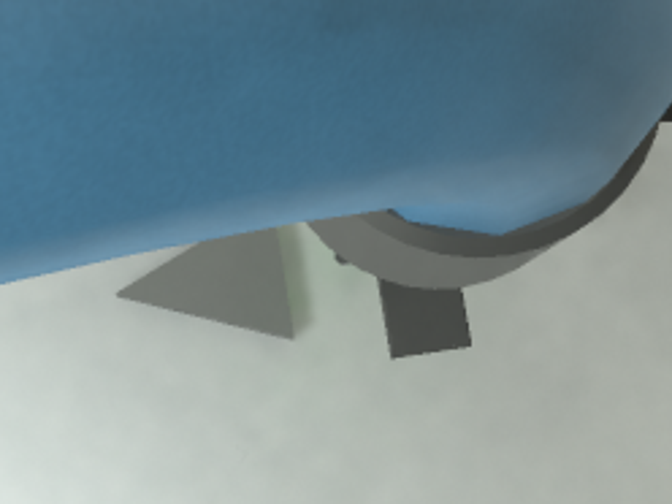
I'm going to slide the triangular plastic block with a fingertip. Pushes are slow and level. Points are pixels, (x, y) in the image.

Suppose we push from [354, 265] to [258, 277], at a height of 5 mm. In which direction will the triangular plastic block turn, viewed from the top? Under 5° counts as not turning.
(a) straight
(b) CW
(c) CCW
a
